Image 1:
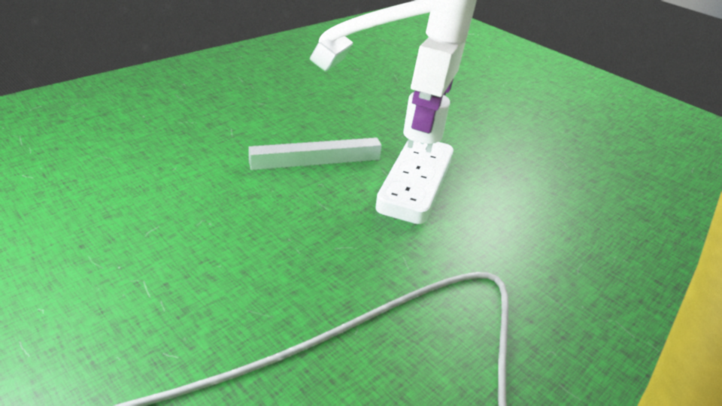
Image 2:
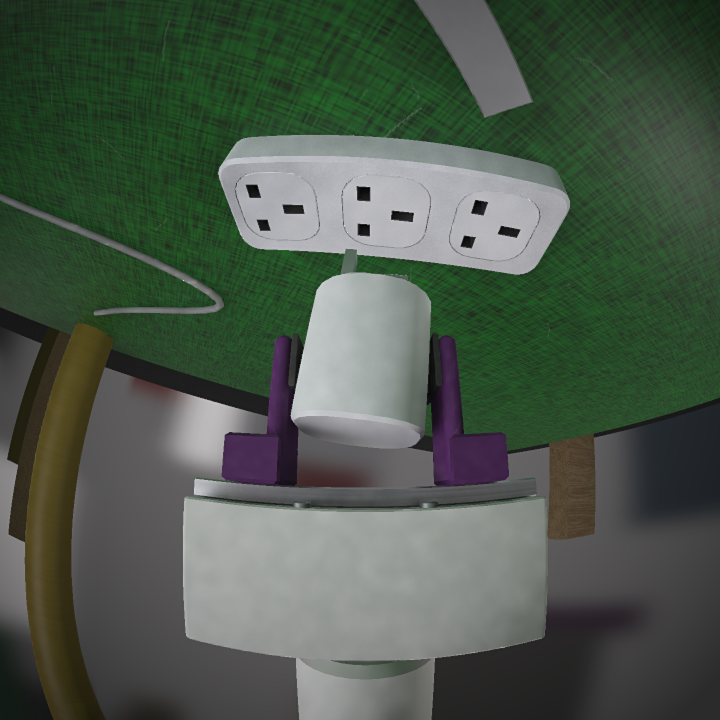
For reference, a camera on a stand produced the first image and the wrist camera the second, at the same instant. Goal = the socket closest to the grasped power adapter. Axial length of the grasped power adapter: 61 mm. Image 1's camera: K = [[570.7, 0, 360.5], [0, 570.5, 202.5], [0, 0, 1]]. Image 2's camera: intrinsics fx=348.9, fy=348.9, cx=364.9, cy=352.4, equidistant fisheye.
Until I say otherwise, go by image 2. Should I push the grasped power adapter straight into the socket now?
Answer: Yes. It's lined up and straight, so slide it straight in.
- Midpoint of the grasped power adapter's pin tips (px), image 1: (421, 146)
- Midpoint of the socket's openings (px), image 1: (416, 170)
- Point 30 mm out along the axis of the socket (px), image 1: (420, 149)
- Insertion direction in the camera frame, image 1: [-0.09, 0.79, 0.60]
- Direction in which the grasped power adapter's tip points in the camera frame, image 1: [-0.09, 0.79, 0.60]
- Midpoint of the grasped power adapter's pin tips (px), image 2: (377, 275)
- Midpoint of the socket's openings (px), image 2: (385, 214)
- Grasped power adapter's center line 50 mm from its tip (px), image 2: (361, 402)
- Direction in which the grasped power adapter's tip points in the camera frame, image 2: [0.12, -0.90, 0.42]
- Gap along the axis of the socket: 34.4 mm
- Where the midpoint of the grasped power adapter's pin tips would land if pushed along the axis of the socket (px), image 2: (384, 214)
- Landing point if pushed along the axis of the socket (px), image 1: (416, 170)
